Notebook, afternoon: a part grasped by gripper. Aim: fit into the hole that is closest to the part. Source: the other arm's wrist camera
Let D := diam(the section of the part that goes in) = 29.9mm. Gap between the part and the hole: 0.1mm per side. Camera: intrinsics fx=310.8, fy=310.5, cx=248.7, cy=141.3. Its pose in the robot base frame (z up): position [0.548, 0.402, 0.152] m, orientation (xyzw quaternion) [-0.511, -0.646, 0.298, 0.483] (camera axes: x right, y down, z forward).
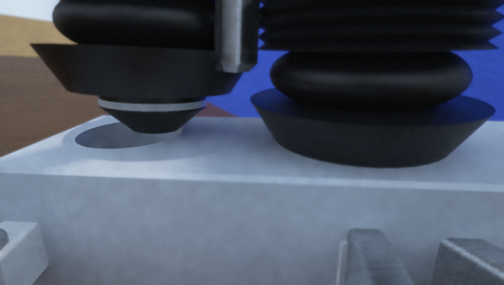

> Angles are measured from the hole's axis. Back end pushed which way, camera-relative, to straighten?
Toward the camera.
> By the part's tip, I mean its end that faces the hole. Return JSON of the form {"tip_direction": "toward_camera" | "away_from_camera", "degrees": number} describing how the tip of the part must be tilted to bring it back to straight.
{"tip_direction": "away_from_camera", "degrees": 2}
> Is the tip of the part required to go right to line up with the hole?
No
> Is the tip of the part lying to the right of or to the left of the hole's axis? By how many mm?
Right, 7 mm
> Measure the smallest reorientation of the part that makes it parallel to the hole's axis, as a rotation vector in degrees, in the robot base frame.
[3, 3, 1]
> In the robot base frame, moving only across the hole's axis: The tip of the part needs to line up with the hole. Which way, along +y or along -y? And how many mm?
-y, 7 mm
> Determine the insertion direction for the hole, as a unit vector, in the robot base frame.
[0.06, 0.33, -0.94]
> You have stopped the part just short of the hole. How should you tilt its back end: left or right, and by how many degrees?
Left, 4°
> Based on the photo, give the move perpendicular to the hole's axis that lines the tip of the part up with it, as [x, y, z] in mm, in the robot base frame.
[1.1, -6.7, -2.3]
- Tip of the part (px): (155,128)
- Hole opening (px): (131,132)
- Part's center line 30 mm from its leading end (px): (152,23)
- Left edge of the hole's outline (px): (75,137)
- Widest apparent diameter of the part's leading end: 46 px
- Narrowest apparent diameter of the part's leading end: 9 px
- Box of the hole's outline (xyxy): [74, 120, 182, 148]
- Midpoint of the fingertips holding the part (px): (157,63)
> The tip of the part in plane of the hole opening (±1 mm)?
Yes
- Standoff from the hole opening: 1 mm
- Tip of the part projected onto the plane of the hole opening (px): (156,130)
